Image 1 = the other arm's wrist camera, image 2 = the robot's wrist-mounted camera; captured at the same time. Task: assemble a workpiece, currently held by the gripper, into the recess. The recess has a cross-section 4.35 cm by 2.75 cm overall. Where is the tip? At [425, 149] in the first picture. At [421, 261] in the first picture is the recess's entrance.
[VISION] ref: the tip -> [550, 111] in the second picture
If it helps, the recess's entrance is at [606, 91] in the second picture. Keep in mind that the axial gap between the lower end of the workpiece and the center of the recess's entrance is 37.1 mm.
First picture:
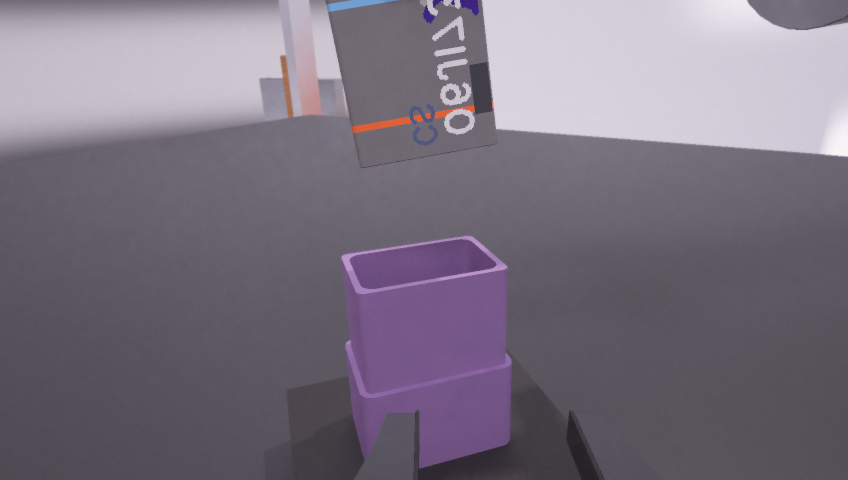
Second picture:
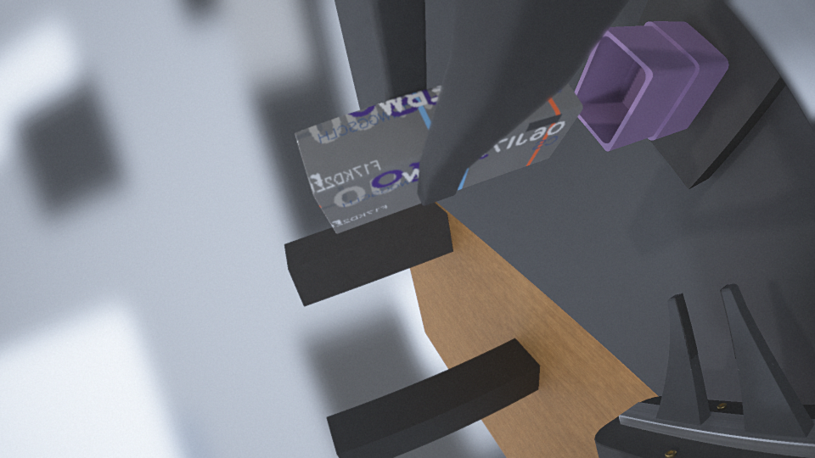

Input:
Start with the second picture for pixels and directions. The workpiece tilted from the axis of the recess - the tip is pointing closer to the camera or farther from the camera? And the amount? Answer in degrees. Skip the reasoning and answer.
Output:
6° closer
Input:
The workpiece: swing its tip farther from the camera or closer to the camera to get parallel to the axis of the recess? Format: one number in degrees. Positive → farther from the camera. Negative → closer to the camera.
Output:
6
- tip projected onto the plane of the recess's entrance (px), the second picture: [615, 96]
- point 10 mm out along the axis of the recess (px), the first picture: [419, 232]
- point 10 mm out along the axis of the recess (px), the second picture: [590, 94]
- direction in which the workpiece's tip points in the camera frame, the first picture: [0.16, 0.93, 0.34]
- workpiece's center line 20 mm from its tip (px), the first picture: [414, 78]
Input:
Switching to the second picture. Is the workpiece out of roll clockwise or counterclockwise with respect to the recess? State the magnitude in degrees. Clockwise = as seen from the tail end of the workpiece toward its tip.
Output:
11° clockwise
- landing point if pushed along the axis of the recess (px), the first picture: [430, 266]
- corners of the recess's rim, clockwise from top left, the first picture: [347, 256], [467, 237], [500, 267], [362, 291]
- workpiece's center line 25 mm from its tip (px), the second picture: [491, 129]
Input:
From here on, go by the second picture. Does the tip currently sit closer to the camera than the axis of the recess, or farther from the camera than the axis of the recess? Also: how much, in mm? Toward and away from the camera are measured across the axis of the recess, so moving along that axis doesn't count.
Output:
4.3 mm closer
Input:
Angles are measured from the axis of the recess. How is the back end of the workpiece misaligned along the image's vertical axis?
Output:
Tilted down
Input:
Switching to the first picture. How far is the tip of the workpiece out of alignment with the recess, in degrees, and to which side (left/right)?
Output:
7 degrees, right
